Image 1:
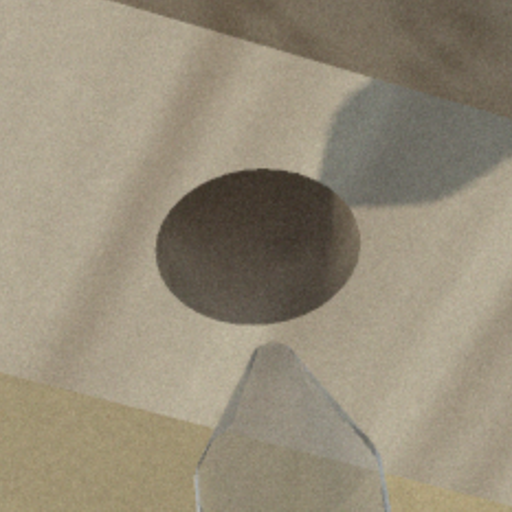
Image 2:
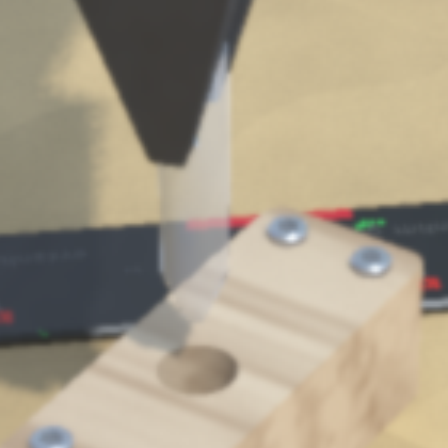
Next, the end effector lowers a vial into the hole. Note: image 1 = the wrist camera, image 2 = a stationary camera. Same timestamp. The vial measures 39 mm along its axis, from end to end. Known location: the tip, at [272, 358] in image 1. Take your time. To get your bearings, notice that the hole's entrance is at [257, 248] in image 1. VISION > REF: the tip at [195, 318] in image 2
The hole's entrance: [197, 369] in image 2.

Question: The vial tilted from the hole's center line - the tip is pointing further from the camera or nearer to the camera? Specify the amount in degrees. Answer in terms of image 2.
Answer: 0 degrees
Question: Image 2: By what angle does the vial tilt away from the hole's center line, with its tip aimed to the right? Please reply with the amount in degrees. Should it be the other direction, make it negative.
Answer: 0
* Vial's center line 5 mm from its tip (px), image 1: [283, 438]
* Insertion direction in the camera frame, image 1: [0.00, -0.52, 0.86]
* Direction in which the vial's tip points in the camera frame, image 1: [0.00, -0.52, 0.85]
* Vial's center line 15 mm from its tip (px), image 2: [194, 217]
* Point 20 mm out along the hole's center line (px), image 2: [195, 237]
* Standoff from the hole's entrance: 0.79 cm
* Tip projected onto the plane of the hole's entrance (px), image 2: [196, 369]
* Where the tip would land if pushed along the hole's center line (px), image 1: [257, 246]
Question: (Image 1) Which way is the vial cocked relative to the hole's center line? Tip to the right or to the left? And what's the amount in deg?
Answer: 0 degrees
